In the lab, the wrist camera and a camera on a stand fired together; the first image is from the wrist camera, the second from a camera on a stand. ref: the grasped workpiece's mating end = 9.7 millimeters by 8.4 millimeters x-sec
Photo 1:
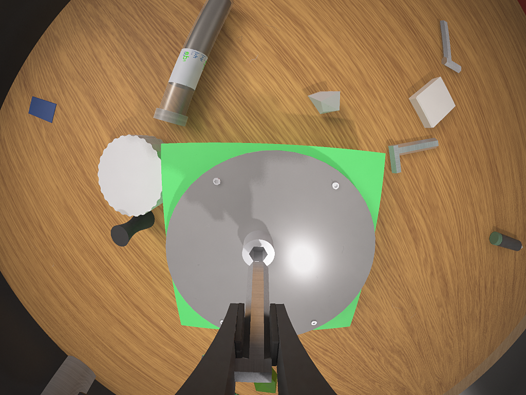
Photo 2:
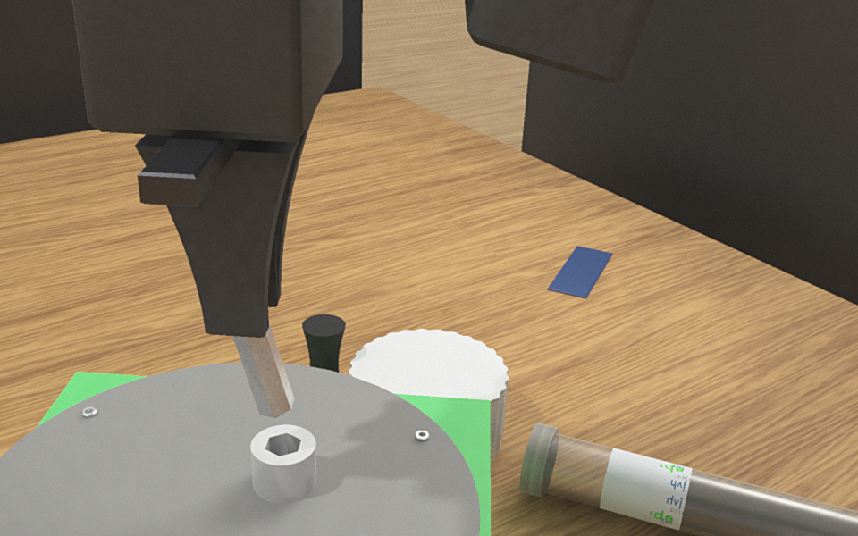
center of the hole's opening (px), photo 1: (258, 254)
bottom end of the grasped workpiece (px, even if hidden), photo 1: (258, 266)
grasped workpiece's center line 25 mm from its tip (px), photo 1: (257, 309)
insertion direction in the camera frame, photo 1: [-0.02, -0.24, 0.97]
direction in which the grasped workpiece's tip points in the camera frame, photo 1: [0.00, -0.47, 0.88]
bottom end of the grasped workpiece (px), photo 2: (277, 408)
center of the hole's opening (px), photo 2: (283, 444)
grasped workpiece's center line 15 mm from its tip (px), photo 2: (261, 360)
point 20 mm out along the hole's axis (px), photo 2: (280, 381)
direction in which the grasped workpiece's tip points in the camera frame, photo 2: [0.20, 0.88, 0.43]
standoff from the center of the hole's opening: 11.4 mm
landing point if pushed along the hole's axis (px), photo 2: (279, 444)
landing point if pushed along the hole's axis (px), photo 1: (258, 255)

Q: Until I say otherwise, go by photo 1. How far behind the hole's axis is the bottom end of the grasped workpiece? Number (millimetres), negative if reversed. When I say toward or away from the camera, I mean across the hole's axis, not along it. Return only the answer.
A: 1.1

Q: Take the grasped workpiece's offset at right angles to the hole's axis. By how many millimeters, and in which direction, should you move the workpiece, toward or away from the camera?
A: 1.1 mm toward the camera

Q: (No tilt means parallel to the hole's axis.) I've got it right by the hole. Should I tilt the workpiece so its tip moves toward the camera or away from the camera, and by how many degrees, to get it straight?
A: Tip away from the camera, 14°

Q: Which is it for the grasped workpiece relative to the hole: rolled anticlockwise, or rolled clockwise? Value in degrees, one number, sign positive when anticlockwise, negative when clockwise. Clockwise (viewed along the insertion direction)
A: 1
